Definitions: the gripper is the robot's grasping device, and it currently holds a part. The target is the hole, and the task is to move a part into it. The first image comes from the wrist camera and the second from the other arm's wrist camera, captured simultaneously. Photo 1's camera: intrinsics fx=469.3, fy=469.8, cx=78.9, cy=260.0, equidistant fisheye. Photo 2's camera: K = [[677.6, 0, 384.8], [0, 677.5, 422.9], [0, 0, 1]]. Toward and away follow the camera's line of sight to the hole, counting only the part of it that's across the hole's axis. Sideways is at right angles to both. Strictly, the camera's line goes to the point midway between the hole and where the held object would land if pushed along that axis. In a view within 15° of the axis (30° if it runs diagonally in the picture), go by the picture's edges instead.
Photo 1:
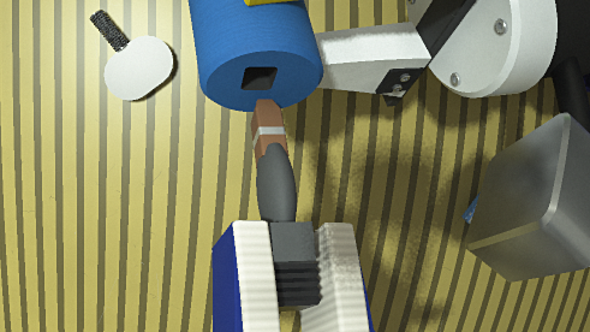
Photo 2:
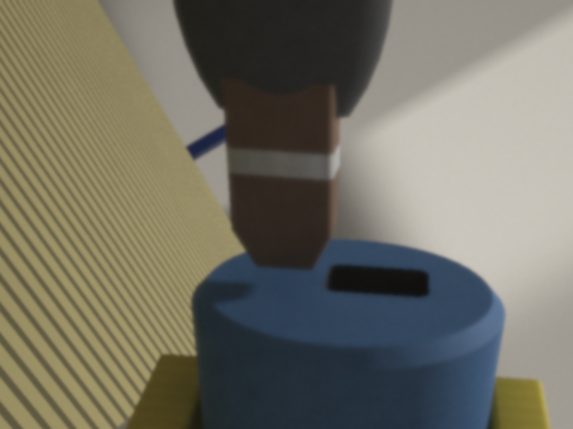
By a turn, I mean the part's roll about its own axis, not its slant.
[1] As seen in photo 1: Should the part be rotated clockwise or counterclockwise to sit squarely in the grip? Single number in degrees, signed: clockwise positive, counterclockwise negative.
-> 11
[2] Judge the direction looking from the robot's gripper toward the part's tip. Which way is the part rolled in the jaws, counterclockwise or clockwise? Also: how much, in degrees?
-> Counterclockwise, 11°
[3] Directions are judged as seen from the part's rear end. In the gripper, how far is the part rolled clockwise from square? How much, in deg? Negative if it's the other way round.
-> -11
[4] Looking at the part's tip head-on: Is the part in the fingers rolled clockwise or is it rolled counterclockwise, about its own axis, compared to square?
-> Clockwise
